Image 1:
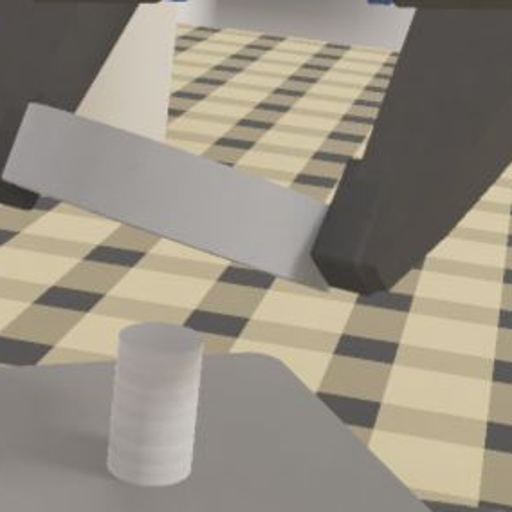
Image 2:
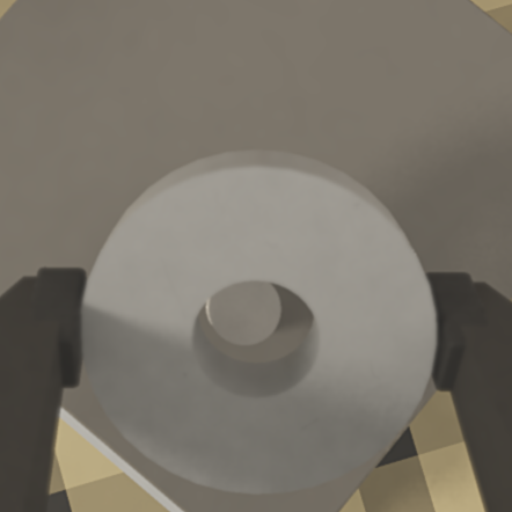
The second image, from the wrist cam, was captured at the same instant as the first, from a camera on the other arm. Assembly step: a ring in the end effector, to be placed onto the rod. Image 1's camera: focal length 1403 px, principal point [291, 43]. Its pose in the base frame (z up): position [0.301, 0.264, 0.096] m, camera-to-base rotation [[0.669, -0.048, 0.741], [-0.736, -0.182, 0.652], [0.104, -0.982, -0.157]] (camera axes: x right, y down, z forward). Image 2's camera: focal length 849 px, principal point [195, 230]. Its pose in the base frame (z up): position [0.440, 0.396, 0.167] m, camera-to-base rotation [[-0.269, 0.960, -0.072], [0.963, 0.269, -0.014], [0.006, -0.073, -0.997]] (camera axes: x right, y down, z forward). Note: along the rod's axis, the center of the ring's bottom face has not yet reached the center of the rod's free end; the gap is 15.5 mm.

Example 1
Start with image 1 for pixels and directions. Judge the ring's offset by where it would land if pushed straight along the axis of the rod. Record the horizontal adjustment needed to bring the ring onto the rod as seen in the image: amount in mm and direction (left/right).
1 mm right
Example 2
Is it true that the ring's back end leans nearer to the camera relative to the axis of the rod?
No
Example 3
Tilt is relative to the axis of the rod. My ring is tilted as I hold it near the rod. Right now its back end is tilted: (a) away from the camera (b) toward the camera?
a
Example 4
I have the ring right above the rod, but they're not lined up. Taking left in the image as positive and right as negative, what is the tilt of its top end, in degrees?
-14°
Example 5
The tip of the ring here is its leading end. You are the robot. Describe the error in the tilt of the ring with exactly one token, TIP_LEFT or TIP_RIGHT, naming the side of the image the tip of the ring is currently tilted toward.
TIP_LEFT
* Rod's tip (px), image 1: [161, 337]
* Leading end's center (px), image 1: [165, 235]
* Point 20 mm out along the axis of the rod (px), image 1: [173, 206]
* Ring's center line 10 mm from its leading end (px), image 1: [188, 170]
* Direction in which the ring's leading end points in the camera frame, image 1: [-0.33, 0.93, -0.14]
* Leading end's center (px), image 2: [255, 309]
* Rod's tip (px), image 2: [244, 308]
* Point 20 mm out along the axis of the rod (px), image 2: [253, 311]
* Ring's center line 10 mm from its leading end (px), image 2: [255, 336]
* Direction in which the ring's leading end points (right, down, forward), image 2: [0.07, -0.29, 0.95]
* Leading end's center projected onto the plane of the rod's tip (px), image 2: [249, 307]
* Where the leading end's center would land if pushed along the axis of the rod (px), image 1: [156, 336]
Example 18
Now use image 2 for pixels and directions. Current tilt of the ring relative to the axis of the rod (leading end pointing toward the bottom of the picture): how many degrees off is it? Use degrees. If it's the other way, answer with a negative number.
-21
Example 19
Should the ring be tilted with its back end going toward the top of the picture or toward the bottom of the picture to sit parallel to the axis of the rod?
Up
